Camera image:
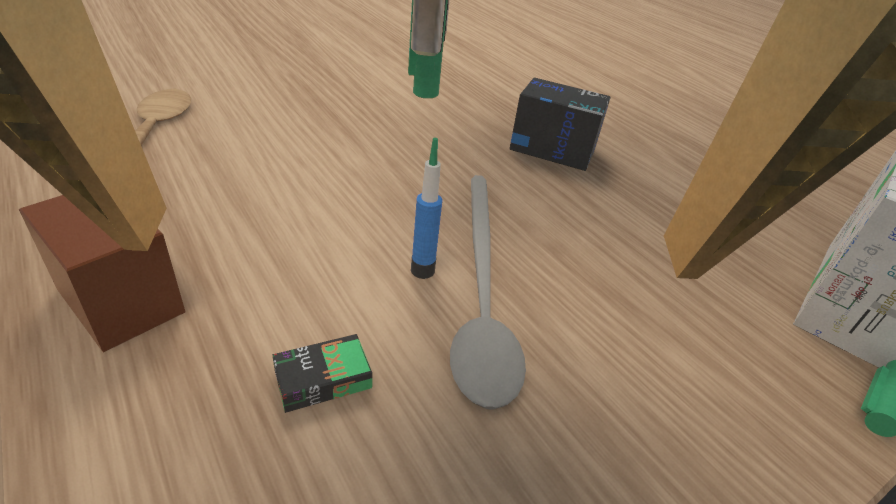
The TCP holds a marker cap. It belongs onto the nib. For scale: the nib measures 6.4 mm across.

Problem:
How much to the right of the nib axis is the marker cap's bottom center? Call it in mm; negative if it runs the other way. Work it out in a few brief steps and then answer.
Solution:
Bottom at [425, 93], nib at [435, 138]
Gap along the axis ≈ 6.5 mm
Pushed straight on, it lands at [424, 109]
Its miss has a component of 13.2 px to the left
Scale that way ≈ 2.65 px/mm
Offset = 13.2 / 2.65 = 5.0 mm
=> -5.0
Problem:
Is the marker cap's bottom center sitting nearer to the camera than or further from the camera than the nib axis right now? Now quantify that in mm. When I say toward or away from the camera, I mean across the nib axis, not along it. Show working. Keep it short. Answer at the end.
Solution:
Bottom at [425, 93], nib at [435, 138]
Gap along the axis ≈ 6.5 mm
Pushed straight on, it lands at [424, 109]
Its miss has a component of 28.4 px further from the camera
Scale that way ≈ 1.2 px/mm
Offset = 28.4 / 1.2 = 23.7 mm
=> 23.7 mm further
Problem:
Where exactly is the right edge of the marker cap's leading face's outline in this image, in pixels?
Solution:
[438, 94]
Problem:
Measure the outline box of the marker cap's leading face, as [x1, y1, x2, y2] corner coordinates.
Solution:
[413, 88, 438, 99]
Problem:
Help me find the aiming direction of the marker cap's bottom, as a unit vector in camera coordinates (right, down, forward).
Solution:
[-0.10, 0.77, 0.63]
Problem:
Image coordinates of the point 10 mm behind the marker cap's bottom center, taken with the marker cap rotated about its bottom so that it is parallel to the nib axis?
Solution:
[427, 68]
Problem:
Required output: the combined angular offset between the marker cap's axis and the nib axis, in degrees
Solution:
0
